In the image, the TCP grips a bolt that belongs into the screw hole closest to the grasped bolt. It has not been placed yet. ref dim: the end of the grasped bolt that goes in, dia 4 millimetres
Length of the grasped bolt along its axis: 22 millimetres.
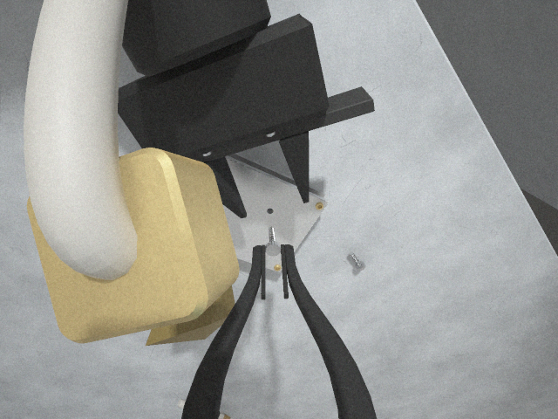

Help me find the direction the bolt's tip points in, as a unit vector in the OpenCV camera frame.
[-0.08, -0.55, 0.83]
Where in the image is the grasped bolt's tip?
(271, 228)
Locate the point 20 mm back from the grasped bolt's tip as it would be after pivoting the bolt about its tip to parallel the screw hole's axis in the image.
(272, 248)
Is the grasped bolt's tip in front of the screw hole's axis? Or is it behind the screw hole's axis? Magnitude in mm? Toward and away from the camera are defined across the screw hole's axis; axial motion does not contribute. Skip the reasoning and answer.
in front, 4 mm
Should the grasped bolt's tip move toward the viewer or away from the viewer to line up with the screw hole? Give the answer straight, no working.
away
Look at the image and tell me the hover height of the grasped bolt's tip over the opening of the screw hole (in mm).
29 mm
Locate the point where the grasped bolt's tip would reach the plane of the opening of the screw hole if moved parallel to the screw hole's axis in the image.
(270, 206)
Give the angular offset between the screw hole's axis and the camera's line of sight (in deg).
33°
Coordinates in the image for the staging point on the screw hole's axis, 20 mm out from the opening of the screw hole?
(270, 226)
